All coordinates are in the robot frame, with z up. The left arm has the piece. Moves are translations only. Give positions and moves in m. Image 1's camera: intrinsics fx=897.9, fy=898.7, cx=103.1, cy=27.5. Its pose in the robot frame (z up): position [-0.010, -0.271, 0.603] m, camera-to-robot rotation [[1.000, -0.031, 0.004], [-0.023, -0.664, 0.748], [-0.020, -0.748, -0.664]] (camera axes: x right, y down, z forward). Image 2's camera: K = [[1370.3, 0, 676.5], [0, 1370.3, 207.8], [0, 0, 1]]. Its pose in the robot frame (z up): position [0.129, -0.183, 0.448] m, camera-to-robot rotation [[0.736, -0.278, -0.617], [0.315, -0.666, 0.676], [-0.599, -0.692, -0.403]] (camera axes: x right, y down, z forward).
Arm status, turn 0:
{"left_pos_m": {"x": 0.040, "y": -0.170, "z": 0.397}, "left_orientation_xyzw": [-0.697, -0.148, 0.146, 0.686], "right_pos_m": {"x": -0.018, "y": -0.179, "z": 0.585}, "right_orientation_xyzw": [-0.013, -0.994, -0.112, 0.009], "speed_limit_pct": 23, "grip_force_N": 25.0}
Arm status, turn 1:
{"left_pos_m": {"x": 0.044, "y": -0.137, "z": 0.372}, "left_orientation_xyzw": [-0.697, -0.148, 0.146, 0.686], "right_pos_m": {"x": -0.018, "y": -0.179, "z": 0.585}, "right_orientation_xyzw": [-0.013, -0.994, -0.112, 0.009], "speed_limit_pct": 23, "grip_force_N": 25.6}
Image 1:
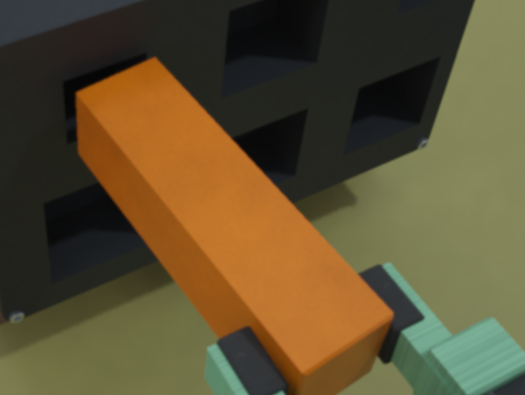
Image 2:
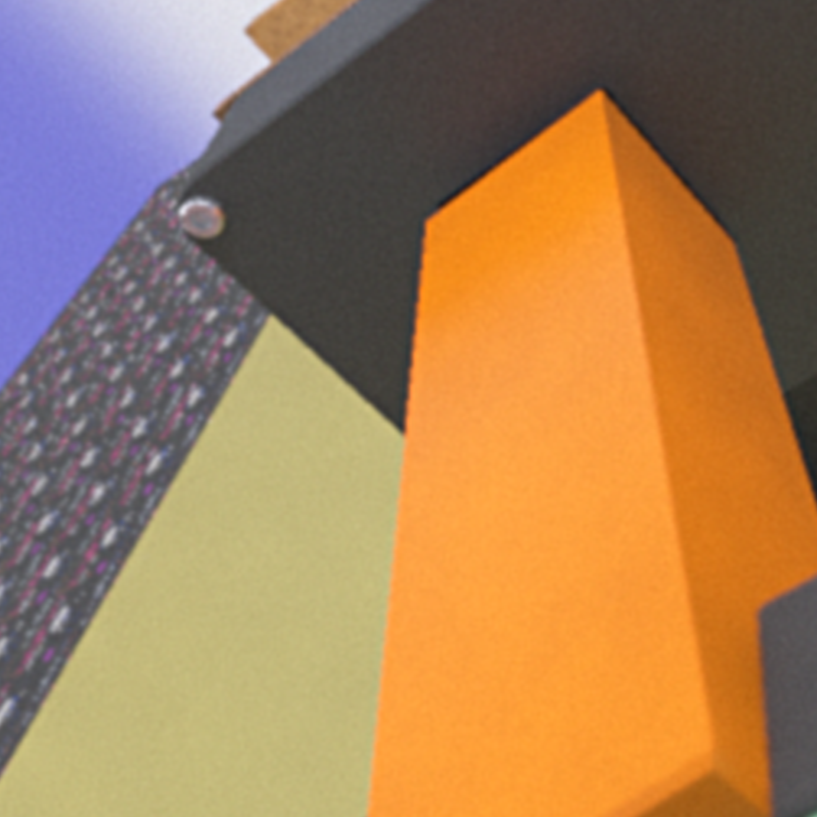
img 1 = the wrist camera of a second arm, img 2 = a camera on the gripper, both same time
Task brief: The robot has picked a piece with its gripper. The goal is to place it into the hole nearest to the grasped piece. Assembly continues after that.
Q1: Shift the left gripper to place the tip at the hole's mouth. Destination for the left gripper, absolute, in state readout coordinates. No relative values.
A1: {"x": 0.041, "y": -0.132, "z": 0.370}
